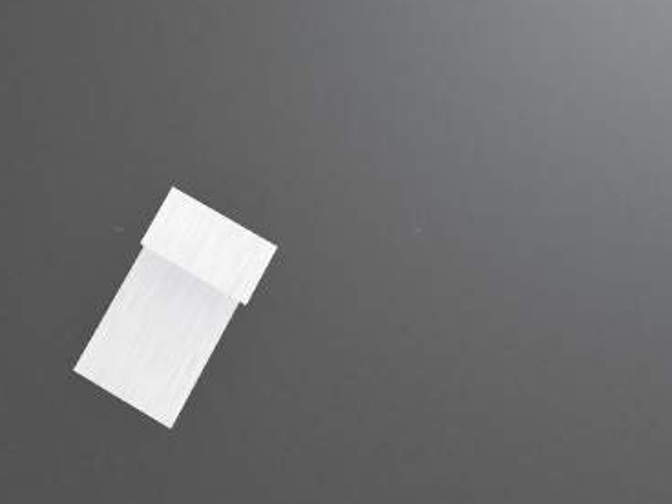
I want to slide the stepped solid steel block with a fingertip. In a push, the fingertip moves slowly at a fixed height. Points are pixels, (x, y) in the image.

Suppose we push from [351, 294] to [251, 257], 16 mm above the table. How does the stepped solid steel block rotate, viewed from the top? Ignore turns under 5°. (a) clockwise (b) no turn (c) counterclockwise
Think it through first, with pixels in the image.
In the image, it goes mostly left.
The center of mass is at [187, 280].
The push's line passes above the center of mass.
Pushing left, above the center of mass, turns it counterclockwise.
Answer: c
